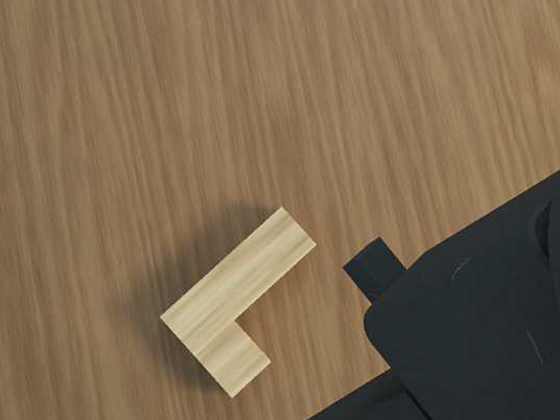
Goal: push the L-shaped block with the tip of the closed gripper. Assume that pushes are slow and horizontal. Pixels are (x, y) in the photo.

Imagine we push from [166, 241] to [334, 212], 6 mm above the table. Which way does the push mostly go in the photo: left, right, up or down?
right

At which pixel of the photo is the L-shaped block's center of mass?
[237, 299]

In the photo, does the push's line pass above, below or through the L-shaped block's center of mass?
Above it

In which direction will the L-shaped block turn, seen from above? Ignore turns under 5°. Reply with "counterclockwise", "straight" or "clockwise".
clockwise
